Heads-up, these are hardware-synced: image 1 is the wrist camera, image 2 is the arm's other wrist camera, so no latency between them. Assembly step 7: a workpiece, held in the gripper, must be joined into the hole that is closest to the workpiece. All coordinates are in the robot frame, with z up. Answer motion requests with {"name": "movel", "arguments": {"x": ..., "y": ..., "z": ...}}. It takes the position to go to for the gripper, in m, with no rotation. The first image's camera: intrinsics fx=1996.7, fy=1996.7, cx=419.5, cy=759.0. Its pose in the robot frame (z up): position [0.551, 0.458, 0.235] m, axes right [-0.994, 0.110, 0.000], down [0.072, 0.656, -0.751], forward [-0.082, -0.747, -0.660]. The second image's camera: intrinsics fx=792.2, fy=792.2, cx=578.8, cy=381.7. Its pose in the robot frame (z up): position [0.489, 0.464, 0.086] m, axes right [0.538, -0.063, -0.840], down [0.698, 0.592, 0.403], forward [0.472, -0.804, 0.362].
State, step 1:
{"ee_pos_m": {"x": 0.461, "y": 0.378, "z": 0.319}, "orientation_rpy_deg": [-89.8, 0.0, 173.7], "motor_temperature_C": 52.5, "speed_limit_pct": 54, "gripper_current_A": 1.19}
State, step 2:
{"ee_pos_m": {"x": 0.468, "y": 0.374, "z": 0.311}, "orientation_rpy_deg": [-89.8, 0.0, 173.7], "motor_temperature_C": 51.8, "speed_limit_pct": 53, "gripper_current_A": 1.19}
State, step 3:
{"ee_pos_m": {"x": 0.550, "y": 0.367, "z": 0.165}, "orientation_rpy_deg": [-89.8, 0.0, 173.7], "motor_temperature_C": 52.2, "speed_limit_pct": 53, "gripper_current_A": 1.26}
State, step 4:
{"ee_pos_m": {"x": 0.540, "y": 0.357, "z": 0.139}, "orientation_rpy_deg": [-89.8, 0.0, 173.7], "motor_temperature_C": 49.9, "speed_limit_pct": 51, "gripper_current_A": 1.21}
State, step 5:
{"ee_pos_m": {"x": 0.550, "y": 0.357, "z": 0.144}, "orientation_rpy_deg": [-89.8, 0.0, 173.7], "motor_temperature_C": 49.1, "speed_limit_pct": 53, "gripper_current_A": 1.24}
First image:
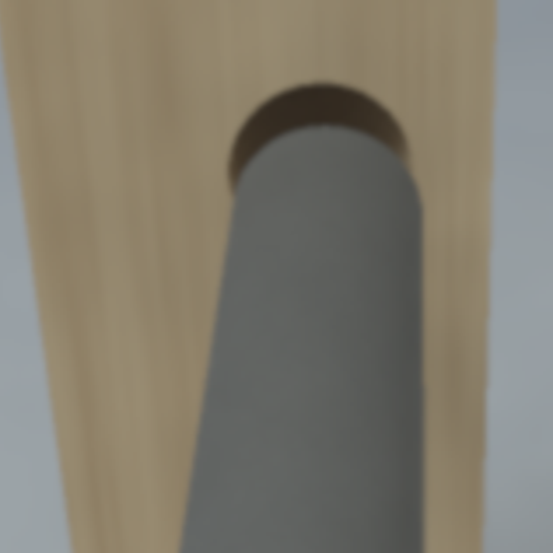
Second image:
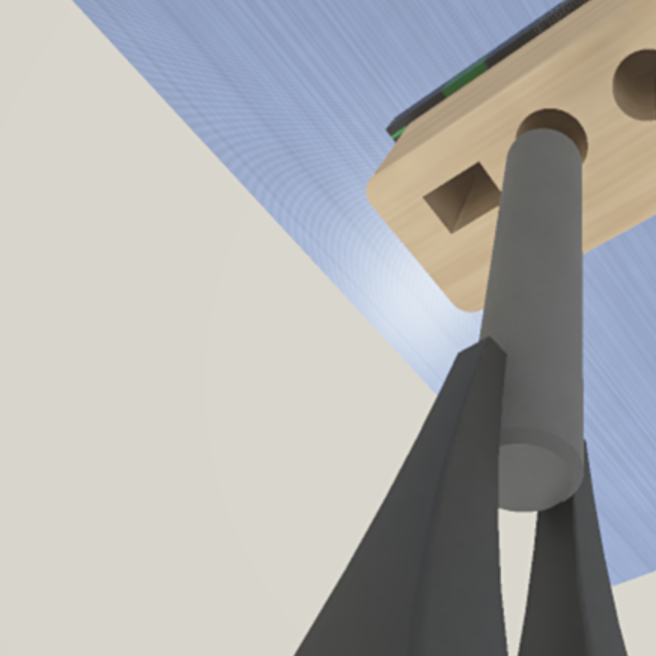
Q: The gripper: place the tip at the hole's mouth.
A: {"name": "movel", "arguments": {"x": 0.550, "y": 0.346, "z": 0.143}}
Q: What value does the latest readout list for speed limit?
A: 53%
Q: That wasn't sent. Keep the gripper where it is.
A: {"name": "movel", "arguments": {"x": 0.550, "y": 0.357, "z": 0.144}}
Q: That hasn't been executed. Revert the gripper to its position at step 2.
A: {"name": "movel", "arguments": {"x": 0.468, "y": 0.374, "z": 0.311}}
